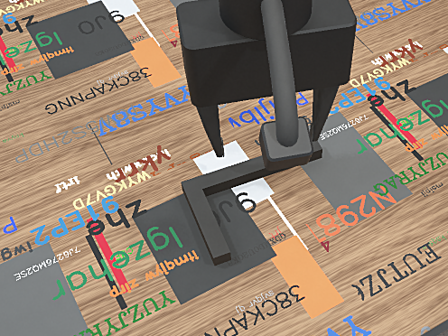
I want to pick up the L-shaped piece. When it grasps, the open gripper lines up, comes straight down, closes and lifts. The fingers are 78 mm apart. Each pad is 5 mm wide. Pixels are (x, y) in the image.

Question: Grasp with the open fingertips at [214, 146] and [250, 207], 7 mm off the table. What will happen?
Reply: It's held firmly, and lifts cleanly.
